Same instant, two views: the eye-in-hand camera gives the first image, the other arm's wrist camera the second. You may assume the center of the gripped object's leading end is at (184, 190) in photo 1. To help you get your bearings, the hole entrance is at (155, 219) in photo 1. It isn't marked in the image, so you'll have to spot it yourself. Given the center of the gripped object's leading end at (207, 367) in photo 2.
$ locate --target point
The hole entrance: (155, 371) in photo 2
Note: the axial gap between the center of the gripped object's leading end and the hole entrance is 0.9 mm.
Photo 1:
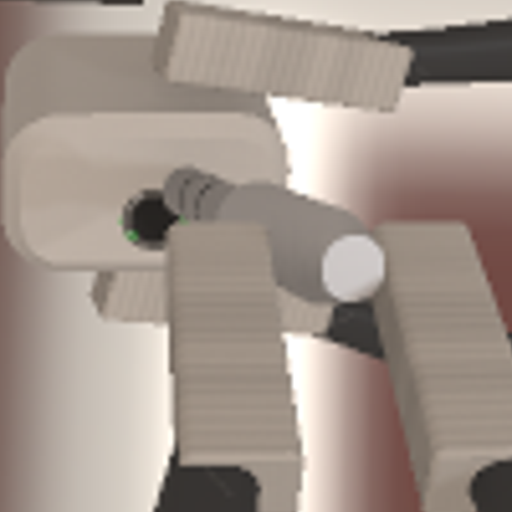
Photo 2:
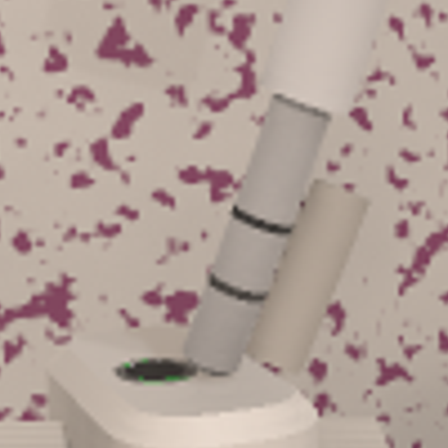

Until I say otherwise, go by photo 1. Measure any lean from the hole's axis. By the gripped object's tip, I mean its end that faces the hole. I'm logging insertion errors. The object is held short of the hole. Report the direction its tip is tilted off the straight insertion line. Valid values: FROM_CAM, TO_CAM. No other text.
FROM_CAM
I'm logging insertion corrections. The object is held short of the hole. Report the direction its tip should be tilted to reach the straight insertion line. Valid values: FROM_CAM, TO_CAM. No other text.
TO_CAM
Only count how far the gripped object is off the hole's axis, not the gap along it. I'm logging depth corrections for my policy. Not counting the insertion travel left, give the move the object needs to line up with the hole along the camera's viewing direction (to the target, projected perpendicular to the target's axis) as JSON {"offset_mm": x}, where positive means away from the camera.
{"offset_mm": 4}
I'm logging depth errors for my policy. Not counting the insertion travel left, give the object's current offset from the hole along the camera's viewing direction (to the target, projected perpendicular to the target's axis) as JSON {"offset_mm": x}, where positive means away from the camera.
{"offset_mm": -4}
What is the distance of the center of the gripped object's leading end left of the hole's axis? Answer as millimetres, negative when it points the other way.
-4
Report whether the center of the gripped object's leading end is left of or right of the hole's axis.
Right
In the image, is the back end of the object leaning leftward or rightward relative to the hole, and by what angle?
Rightward, 13°
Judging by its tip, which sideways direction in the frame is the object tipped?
Left
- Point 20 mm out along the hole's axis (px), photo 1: (169, 294)
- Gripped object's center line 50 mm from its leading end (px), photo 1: (322, 254)
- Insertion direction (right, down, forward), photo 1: [-0.04, -0.32, 0.95]
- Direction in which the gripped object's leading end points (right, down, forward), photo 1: [-0.20, -0.02, 0.98]
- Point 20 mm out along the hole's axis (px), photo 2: (152, 185)
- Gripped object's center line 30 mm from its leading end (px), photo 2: (304, 98)
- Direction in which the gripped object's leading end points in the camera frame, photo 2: [-0.28, 0.91, 0.29]
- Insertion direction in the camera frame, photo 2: [0.05, 0.98, 0.21]
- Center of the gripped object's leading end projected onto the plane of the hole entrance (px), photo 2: (207, 375)
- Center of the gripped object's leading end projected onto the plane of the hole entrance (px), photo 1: (183, 187)
